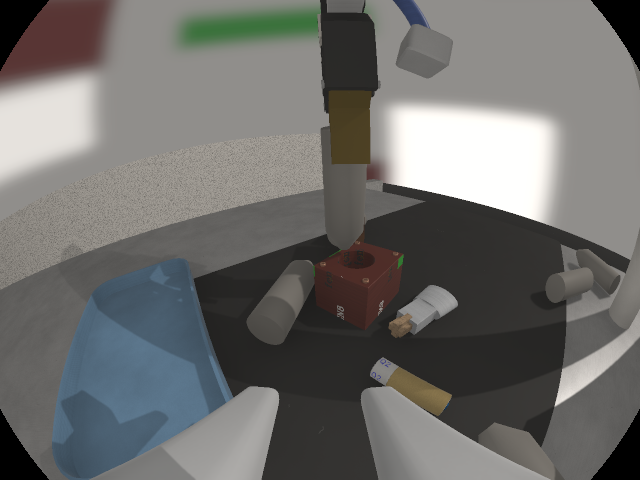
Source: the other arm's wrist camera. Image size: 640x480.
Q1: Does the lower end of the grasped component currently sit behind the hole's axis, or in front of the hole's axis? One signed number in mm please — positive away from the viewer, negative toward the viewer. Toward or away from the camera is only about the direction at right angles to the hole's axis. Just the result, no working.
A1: 9.8

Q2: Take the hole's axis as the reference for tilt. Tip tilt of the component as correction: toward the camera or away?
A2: As correction, the tip should be tilted 13° toward the camera.

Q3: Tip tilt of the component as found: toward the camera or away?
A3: As found, the tip is tilted 13° away from the camera.

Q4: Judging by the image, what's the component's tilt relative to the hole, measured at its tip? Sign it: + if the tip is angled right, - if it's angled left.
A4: -2°

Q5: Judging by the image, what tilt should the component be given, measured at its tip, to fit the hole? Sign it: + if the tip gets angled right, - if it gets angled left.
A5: 2°

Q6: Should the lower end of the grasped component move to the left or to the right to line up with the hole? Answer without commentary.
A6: right

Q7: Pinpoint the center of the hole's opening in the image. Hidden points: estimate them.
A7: (356, 259)

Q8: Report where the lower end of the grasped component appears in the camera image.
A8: (344, 246)

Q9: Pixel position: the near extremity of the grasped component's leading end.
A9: (343, 250)

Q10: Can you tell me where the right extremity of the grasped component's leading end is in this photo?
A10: (350, 246)

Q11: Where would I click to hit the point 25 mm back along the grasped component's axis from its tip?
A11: (344, 220)

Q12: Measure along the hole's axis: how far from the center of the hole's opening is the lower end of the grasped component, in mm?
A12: 6.9 mm

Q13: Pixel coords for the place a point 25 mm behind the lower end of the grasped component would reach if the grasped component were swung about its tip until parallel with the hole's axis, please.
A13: (343, 217)

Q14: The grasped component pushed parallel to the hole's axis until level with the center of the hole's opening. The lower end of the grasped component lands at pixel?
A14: (344, 253)

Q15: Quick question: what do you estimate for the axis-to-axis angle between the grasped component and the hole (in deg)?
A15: 13 deg
